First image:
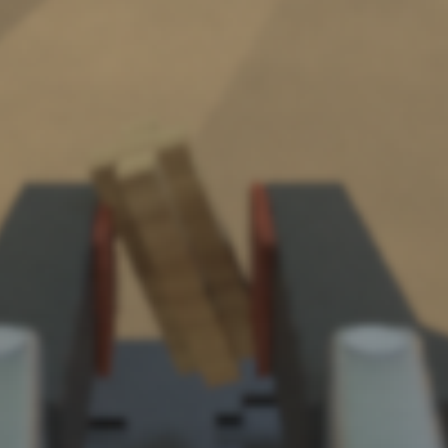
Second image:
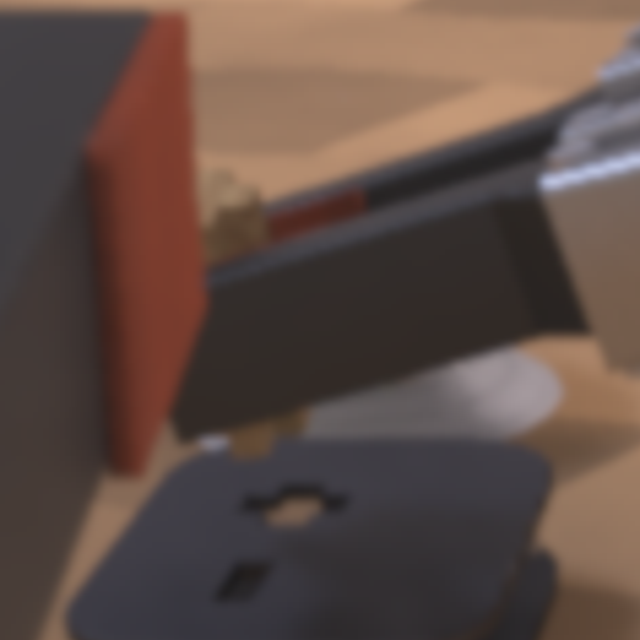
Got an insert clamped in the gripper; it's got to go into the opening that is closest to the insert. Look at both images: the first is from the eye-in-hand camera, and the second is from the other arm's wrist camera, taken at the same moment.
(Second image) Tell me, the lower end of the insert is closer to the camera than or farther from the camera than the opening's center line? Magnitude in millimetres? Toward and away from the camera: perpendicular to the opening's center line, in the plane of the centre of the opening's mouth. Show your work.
The second image: leading end at (260, 426), opening at (293, 502)
The first image: leading end at (223, 354), opening at (263, 428)
Let g be the gap along the axis, d the offset away from the second image's camera, and s the offset to the right in the second image
s ≈ -2.9 mm
In the second image it looks 8.3 mm out along the axis: 0.94 g + 0.35 d = 8.3
In the first image it looks -4.7 mm across the axis (right is positive): 0.95 d + 0.31 s = -4.7
Solving: g = 10.3 mm, d = -4.0 mm
So: 4.0 mm closer
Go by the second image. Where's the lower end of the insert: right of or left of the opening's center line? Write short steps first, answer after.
Leading end at (260, 426), opening at (293, 502)
Gap along the axis ≈ 10.4 mm
Pushed straight in, it lands at (267, 518)
Its miss has a component of 27.0 px left
Scale that way ≈ 9.44 px/mm
Offset = 27.0 / 9.44 = 2.9 mm
So: left
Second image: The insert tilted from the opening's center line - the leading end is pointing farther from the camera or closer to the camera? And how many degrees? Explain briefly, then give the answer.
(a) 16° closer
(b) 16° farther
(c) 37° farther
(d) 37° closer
If it were straight, the insert would be seen about 71° from end-on
It's seen about 55° from end-on
Its top leans 71 - 55 = 16° closer to the camera, so its leading end points farther from the camera
So: b
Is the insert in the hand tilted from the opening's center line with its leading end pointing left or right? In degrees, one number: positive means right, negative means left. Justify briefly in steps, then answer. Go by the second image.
Leading end at (260, 426)
20 mm back along its center line: (220, 270)
If it were straight, that would be at (244, 244)
The difference has a component of 25.9 px left
At about 9.85 px/mm, that's 25.9 / 9.85 = 2.6 mm
Its top leans asin(2.6 / 20) = 7° that way, so its leading end points right
So: 7
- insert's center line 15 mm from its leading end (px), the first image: (180, 252)
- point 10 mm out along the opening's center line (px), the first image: (264, 366)
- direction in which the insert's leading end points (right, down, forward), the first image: [0.33, 0.77, 0.54]
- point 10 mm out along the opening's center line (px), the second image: (286, 415)
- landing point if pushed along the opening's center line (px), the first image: (224, 418)
